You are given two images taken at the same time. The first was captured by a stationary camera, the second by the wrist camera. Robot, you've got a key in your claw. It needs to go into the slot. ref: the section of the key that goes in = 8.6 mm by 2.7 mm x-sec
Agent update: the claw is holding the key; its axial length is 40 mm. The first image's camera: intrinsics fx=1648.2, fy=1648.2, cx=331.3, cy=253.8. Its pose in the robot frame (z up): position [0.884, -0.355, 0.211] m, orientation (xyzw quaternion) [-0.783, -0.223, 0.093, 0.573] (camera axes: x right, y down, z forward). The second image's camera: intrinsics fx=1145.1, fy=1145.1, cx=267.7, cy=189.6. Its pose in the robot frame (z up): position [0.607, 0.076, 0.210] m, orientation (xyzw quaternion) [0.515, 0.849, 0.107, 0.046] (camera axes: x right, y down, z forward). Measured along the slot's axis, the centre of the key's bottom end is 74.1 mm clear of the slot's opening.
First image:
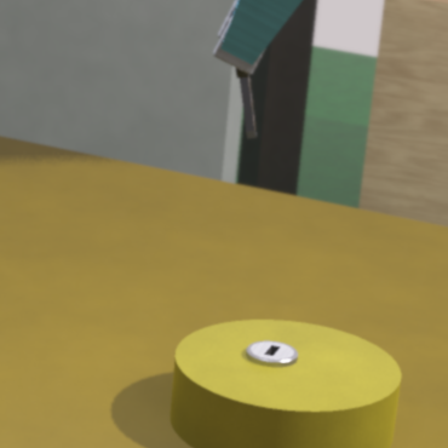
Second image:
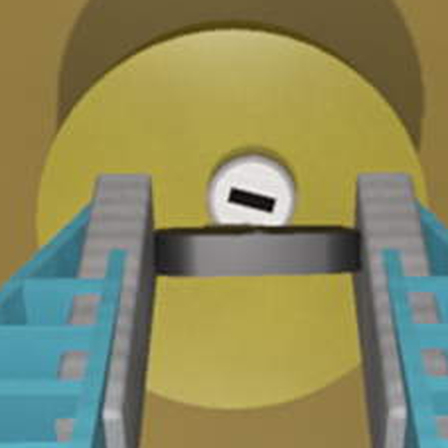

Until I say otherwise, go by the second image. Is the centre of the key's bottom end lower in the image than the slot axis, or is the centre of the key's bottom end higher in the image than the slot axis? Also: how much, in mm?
14 mm higher

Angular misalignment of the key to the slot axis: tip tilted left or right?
Left

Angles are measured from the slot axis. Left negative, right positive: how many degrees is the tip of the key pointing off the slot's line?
-3°

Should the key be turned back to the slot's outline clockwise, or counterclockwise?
clockwise

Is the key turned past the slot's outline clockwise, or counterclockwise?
counterclockwise

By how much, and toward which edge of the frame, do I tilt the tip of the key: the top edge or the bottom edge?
12° toward the top edge

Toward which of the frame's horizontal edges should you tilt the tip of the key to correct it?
Toward the top edge

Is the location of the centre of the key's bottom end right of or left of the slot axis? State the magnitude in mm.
3 mm left

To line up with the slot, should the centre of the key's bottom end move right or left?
Right
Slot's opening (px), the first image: [272, 350]
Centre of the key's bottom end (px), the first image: [251, 137]
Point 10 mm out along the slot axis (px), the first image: [275, 323]
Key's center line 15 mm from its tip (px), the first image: [246, 91]
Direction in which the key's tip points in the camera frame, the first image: [0.11, 0.95, 0.28]
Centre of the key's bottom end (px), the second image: [238, 233]
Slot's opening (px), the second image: [251, 200]
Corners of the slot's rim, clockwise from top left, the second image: [230, 186], [277, 198], [272, 214], [226, 202]
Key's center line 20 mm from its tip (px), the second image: [248, 242]
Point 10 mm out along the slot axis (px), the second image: [252, 213]
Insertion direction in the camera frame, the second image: [-0.03, -0.23, 0.97]
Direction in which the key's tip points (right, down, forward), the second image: [-0.08, -0.01, 1.00]
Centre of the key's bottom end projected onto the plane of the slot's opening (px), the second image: [235, 129]
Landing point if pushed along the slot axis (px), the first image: [231, 350]

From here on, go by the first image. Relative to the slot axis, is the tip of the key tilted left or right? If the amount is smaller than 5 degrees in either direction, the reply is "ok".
Right

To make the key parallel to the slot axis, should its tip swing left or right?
Left
